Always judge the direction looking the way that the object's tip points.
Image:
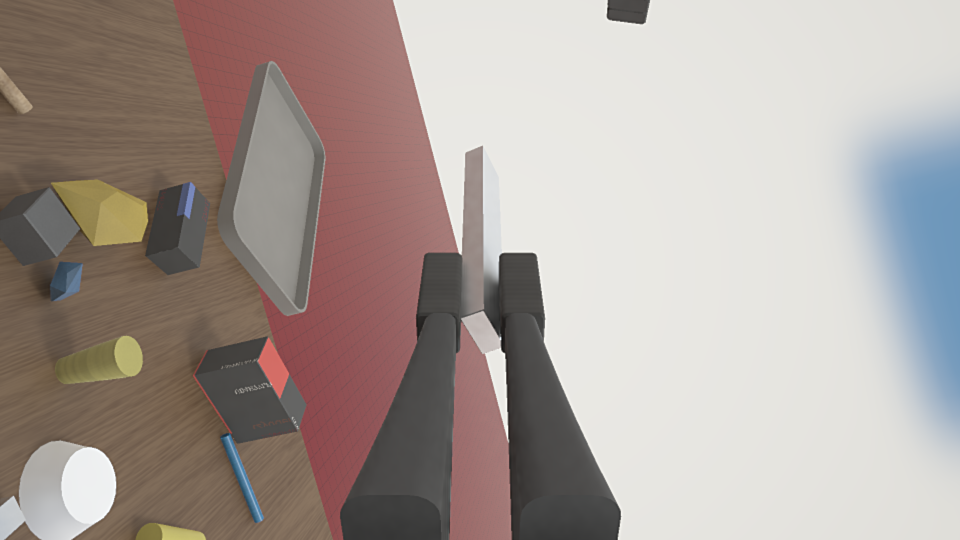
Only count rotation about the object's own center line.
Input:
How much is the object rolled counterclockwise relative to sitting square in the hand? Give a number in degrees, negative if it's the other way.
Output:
24
